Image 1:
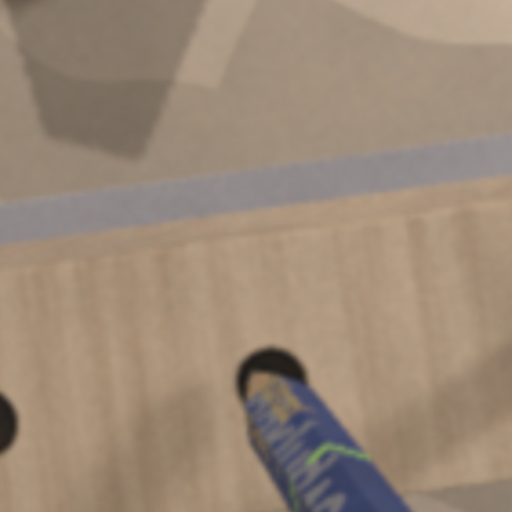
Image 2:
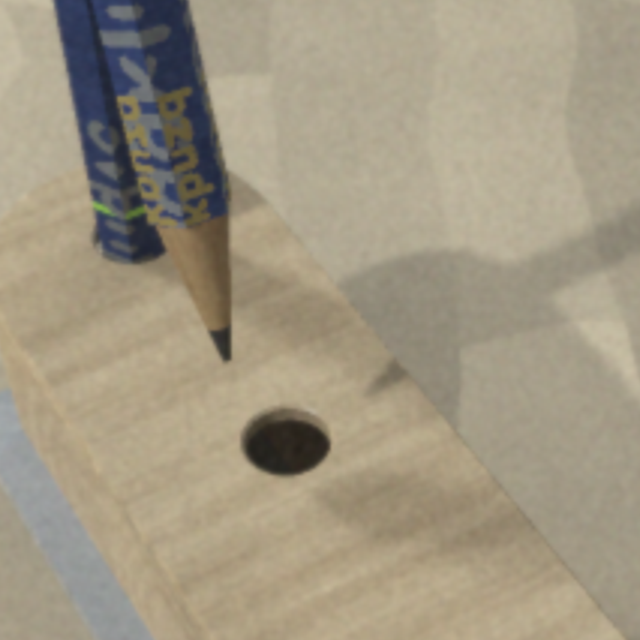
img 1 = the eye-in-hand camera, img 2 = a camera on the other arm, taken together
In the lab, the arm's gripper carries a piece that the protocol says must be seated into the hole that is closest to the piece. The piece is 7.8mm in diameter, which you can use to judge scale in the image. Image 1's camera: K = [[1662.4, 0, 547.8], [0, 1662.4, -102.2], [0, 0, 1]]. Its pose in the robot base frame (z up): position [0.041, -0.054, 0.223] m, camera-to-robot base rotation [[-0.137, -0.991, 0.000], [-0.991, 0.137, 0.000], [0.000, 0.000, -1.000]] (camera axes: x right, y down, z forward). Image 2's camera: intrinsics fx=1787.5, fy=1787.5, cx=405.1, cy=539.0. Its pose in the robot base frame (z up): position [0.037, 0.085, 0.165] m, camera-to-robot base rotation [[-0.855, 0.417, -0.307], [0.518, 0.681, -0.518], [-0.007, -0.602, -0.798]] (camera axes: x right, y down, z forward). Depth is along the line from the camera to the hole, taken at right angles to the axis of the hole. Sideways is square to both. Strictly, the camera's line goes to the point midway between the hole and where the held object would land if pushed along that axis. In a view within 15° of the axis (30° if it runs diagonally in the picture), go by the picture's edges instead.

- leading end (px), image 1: (253, 375)
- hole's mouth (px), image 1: (270, 385)
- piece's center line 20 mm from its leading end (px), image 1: (291, 430)
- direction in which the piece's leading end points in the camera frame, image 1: [-0.35, 0.01, 0.94]
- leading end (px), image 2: (226, 359)
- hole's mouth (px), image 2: (287, 439)
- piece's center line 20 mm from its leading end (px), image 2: (176, 149)
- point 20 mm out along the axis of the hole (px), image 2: (273, 289)
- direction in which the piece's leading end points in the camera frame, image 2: [0.15, 0.82, 0.56]
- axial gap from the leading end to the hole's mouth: 12.9 mm
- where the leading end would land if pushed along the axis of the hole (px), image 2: (238, 452)
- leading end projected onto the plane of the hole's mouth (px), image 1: (273, 342)
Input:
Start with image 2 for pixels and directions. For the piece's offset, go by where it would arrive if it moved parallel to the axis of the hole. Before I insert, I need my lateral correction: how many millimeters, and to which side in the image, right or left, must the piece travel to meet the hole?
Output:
4.7 mm, right
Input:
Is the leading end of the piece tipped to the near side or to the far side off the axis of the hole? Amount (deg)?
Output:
20 degrees to the near side
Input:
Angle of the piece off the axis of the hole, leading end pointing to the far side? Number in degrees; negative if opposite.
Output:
-20
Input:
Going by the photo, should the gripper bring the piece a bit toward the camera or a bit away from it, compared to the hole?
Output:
A bit away from the camera, 1.0 mm.
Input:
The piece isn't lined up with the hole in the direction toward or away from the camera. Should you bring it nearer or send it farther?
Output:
Farther
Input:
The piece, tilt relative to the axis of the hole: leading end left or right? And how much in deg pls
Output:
6 degrees right
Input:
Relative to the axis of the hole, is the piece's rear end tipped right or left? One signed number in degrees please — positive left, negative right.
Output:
6
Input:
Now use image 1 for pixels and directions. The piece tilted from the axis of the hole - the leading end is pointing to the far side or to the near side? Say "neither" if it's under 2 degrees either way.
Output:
far side
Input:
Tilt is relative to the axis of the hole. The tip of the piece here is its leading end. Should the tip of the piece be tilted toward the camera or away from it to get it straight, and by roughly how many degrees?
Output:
Toward the camera, 11°
